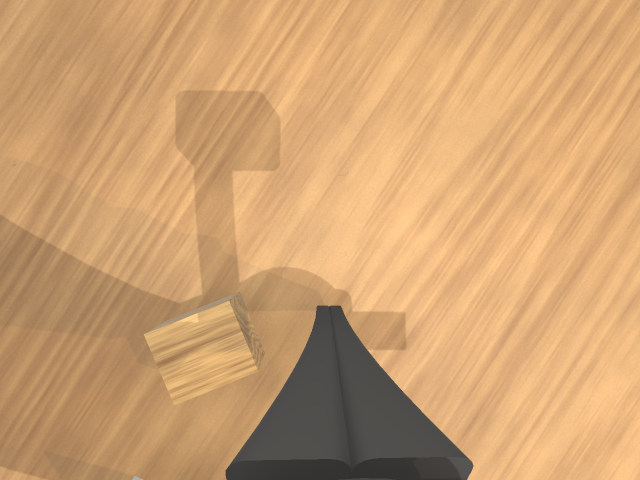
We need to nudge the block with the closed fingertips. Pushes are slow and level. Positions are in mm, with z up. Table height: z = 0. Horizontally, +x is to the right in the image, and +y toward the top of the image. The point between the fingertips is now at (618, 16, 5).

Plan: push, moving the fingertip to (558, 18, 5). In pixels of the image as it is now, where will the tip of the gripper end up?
(199, 307)

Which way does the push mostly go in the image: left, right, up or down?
left

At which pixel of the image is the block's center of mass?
(209, 344)

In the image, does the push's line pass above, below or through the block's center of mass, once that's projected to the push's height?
Above it

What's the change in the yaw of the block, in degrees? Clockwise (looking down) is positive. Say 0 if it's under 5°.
-27
